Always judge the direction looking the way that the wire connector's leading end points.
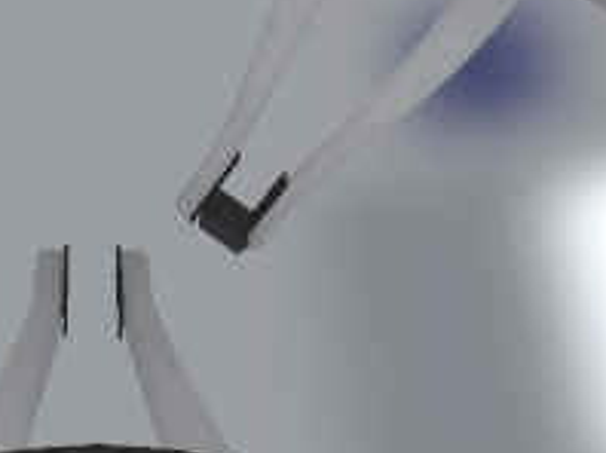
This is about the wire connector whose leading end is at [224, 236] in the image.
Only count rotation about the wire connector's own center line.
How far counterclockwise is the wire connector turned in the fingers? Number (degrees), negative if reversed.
8
